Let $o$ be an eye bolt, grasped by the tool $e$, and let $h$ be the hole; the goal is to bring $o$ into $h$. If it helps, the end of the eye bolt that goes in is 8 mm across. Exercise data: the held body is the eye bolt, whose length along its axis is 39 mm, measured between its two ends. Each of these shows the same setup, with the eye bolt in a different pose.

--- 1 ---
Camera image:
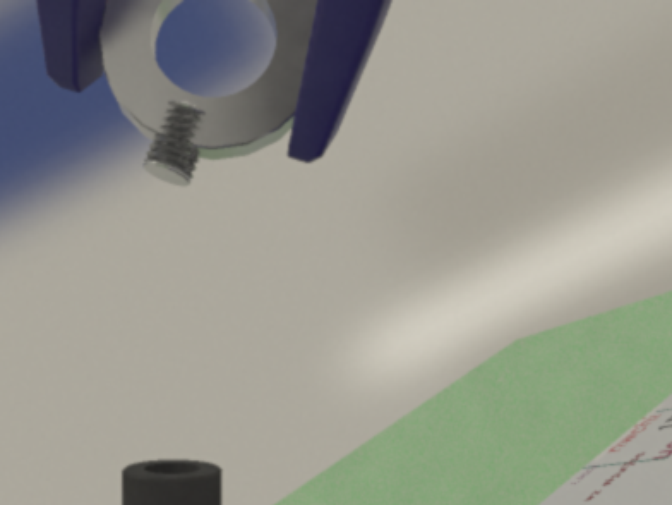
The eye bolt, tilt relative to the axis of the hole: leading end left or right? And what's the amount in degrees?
left, 20°

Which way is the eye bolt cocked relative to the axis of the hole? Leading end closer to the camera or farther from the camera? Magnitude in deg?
closer, 8°

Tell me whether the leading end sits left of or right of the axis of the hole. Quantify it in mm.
left, 1 mm

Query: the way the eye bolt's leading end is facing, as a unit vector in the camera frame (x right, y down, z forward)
[-0.34, 0.94, -0.04]

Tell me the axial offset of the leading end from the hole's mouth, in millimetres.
45 mm

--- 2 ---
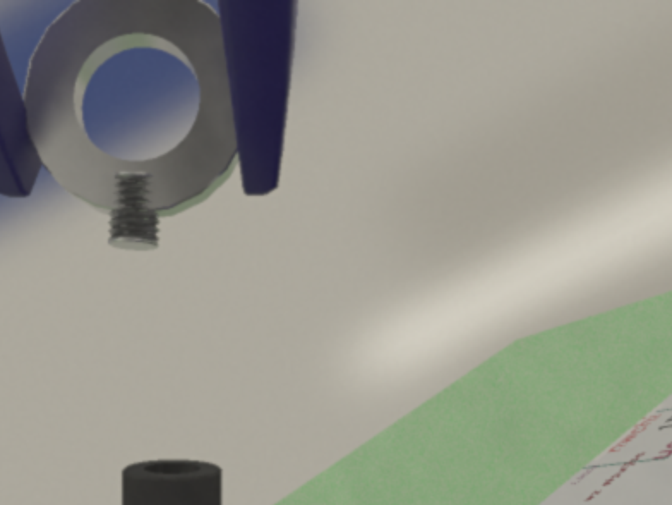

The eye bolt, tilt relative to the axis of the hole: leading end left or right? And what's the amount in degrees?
left, 3°

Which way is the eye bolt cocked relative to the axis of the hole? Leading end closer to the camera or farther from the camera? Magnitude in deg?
closer, 7°

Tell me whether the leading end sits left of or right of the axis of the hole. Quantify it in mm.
left, 6 mm

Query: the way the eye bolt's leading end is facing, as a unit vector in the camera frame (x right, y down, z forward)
[-0.04, 1.00, 0.00]

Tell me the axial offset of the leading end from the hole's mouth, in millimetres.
34 mm

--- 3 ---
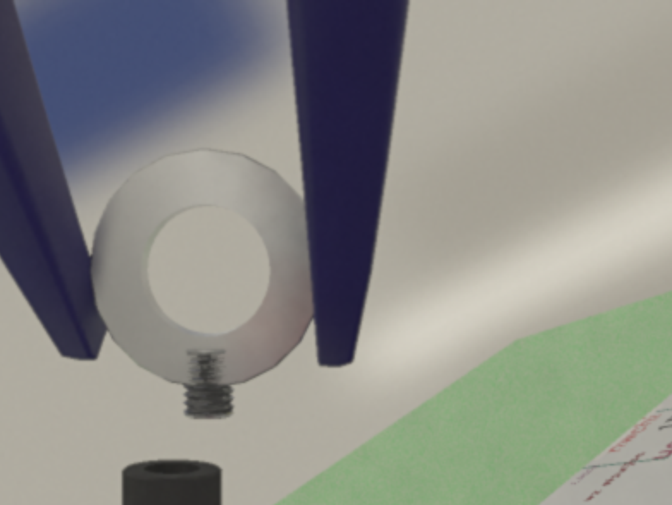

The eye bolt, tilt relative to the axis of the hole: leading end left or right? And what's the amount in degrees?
right, 1°

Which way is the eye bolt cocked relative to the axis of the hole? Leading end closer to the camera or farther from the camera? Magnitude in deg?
farther, 3°

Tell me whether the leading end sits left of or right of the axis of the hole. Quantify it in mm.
right, 6 mm

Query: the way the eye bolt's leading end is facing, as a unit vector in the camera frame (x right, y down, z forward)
[0.00, 0.98, 0.18]

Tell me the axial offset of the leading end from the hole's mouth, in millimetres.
9 mm

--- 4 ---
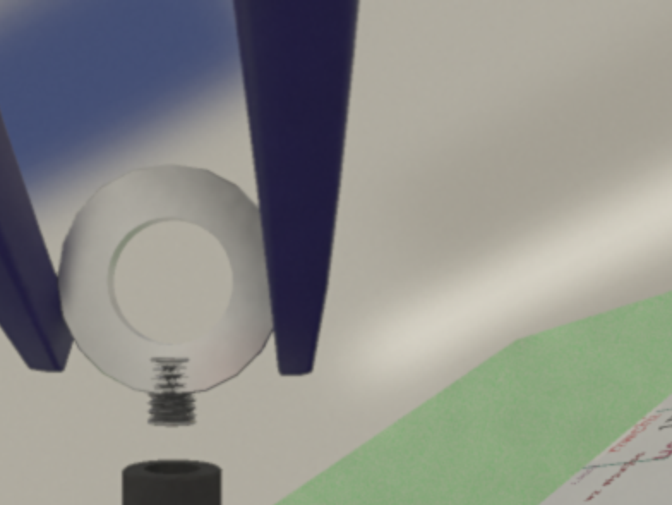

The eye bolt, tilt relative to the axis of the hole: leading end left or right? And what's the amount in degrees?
0°

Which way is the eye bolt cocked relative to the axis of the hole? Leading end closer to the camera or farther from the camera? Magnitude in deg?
closer, 1°

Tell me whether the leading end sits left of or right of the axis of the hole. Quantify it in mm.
0 mm

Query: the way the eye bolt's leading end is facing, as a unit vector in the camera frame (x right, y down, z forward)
[-0.01, 0.99, 0.11]

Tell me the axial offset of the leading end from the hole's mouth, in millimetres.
7 mm

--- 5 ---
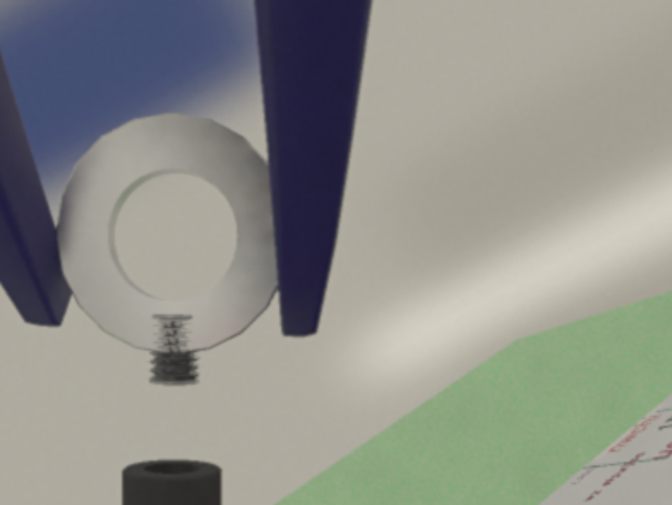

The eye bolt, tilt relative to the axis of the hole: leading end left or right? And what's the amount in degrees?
0°

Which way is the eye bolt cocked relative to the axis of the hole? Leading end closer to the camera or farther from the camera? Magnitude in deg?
0°

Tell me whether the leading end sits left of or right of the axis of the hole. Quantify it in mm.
0 mm

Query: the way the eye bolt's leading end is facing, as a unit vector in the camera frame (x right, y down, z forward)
[-0.01, 0.99, 0.13]

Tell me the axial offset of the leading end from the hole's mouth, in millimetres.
14 mm
